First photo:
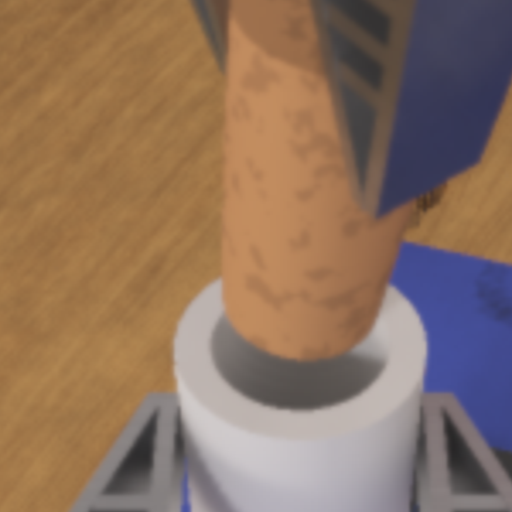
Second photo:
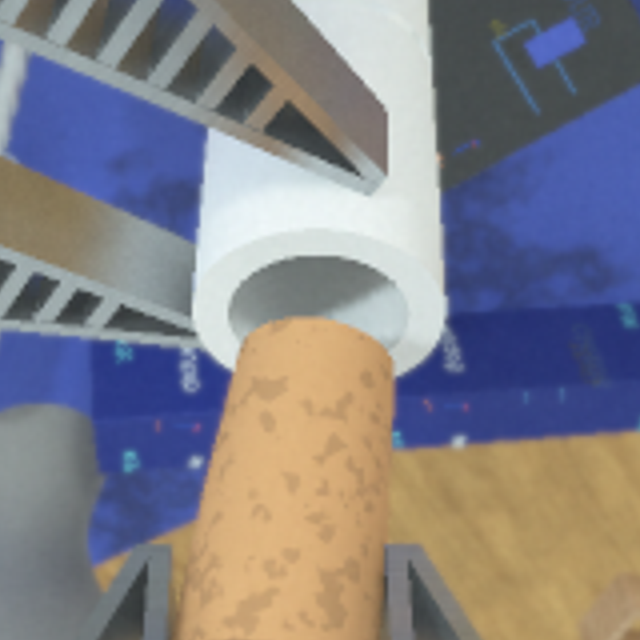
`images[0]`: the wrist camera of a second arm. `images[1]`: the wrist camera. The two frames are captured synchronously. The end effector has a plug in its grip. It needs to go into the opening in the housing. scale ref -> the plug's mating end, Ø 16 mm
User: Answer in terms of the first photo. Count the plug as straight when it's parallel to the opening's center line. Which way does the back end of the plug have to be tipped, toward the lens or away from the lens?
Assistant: Away from the lens
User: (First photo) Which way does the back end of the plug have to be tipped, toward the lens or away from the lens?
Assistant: Away from the lens
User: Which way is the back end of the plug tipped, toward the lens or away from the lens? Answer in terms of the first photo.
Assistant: Toward the lens
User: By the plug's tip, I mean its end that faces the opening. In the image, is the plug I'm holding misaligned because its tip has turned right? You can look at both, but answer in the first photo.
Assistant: No
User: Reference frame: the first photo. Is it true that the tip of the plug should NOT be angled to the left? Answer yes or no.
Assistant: yes
